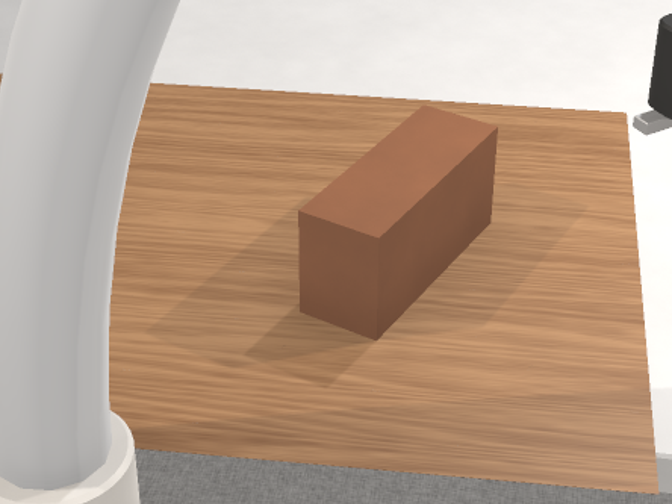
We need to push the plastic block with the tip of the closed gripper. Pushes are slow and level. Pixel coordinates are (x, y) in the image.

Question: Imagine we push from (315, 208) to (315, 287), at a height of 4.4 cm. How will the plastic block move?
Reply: It slides, and turns counterclockwise by about 15° (seen from above).
